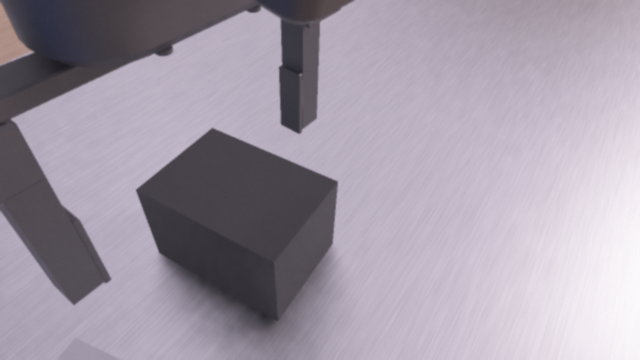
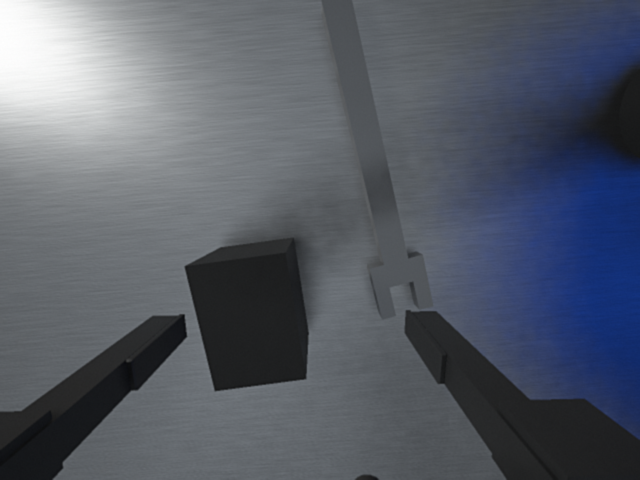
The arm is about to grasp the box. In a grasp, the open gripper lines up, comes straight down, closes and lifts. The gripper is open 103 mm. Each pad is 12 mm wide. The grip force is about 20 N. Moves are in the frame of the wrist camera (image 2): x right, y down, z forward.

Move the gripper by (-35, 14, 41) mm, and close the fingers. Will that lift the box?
No.

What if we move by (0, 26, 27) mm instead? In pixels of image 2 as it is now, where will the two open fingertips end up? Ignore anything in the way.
(212, 352) and (388, 349)

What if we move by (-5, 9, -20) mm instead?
(143, 367) and (409, 361)

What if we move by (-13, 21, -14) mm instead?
(137, 386) and (385, 381)

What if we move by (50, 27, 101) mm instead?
(306, 315) and (421, 313)

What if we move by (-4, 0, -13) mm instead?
(161, 335) and (406, 331)

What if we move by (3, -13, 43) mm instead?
(228, 280) and (386, 278)

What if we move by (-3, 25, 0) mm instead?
(179, 379) and (397, 374)
